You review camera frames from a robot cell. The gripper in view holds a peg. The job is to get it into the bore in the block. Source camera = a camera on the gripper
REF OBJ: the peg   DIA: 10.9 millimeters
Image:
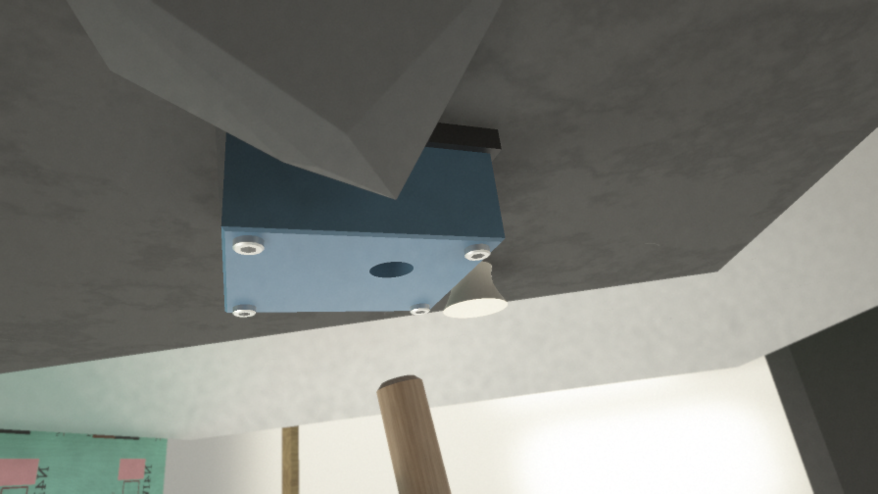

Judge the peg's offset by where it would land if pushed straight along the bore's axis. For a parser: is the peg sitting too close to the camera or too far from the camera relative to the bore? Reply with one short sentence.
It is too close to the camera.
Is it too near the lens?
Yes
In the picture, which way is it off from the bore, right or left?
left
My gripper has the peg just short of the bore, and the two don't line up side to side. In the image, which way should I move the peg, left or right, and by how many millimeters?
Right, 0.7 mm
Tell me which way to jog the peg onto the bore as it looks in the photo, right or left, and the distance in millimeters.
Right, 0.7 millimeters
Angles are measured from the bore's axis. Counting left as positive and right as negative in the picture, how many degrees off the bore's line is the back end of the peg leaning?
-9°
